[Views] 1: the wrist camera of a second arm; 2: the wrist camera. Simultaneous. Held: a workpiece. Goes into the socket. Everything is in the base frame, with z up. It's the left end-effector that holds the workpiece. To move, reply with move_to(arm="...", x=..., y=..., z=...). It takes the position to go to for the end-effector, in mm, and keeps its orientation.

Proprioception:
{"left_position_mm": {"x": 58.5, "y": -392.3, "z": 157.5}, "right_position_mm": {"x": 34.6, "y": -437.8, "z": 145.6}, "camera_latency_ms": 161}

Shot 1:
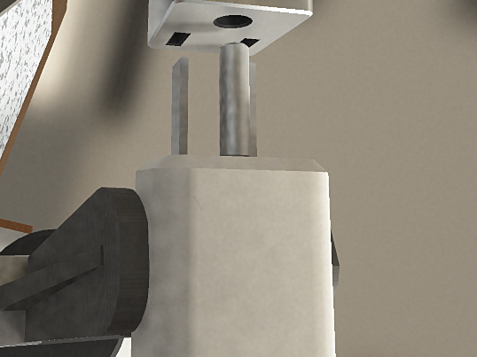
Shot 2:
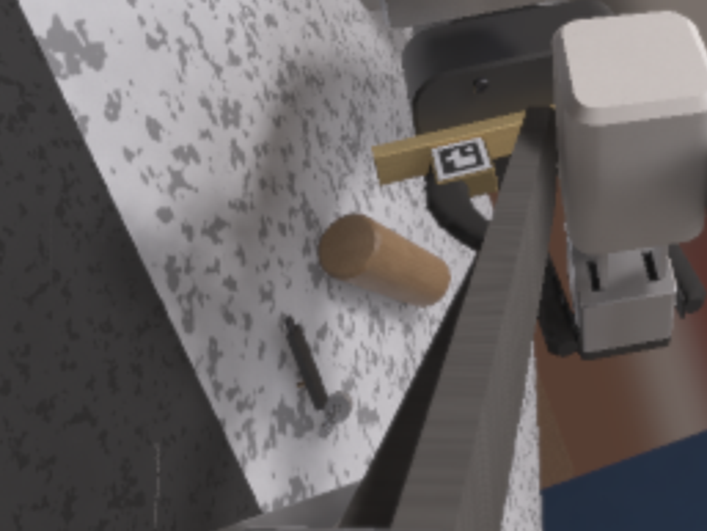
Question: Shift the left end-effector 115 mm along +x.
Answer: move_to(arm="left", x=173.5, y=-392.3, z=157.5)
